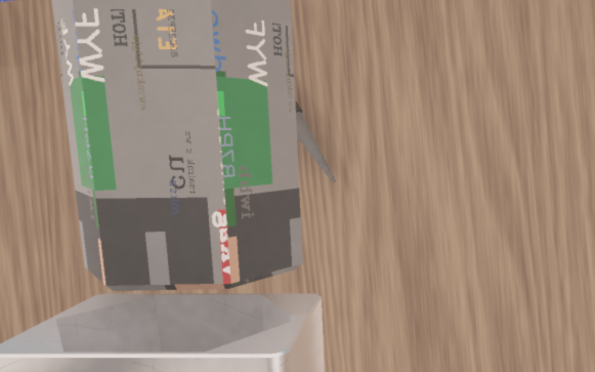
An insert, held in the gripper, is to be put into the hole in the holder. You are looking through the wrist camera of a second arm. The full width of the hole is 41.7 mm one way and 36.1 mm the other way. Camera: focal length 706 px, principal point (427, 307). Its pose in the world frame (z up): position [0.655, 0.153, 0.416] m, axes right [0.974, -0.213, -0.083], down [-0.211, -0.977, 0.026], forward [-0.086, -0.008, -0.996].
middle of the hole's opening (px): (176, 319)
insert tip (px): (195, 271)
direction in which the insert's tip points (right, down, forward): [0.00, 0.97, 0.24]
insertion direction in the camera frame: [0.00, 0.97, 0.25]
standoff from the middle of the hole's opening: 4.8 mm
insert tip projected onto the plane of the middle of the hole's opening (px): (197, 295)
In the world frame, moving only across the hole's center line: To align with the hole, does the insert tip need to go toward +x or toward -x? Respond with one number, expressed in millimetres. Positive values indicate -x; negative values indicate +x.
-2.5
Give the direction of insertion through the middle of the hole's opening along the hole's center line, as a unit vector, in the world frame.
[-0.23, -0.95, -0.22]
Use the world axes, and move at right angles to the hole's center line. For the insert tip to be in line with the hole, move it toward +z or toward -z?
+z
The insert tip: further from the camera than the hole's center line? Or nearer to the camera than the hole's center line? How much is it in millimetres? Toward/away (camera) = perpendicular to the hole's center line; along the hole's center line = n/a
further, 17.3 mm
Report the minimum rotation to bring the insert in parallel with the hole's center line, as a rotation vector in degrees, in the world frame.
[0, 0, 0]
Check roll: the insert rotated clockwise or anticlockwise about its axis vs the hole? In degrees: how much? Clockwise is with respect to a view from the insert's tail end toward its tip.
anticlockwise, 4°
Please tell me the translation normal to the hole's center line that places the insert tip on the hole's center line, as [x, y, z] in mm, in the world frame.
[2.5, -4.6, 16.9]
